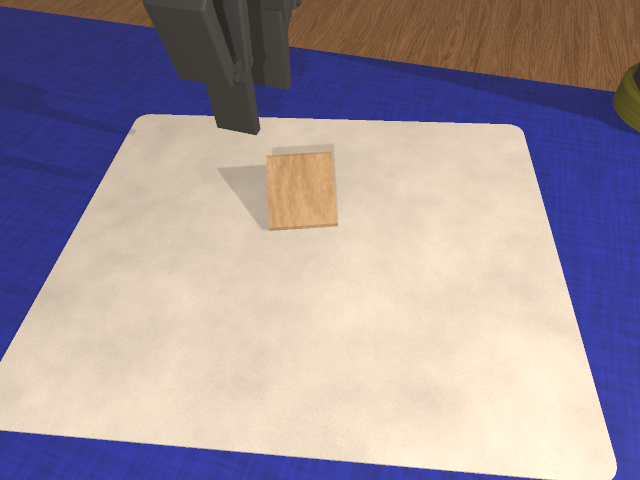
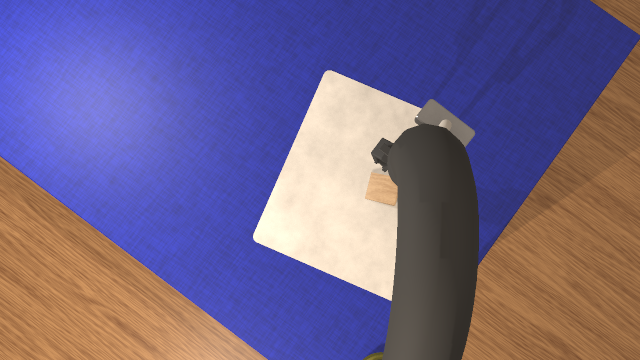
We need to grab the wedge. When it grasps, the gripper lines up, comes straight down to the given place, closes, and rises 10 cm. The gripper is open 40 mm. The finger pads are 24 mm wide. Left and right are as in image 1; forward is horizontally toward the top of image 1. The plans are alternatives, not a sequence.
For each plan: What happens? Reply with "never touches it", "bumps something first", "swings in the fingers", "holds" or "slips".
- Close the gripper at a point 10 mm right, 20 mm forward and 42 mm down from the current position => never touches it
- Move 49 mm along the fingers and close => slips
